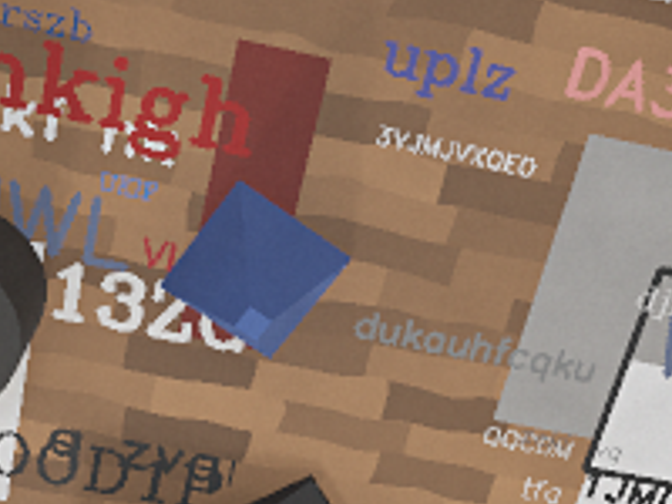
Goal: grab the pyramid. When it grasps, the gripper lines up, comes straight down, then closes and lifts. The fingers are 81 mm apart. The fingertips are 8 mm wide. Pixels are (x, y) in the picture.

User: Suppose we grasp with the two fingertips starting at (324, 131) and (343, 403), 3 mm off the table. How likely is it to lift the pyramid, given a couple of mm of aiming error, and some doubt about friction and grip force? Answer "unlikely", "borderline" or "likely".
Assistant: unlikely
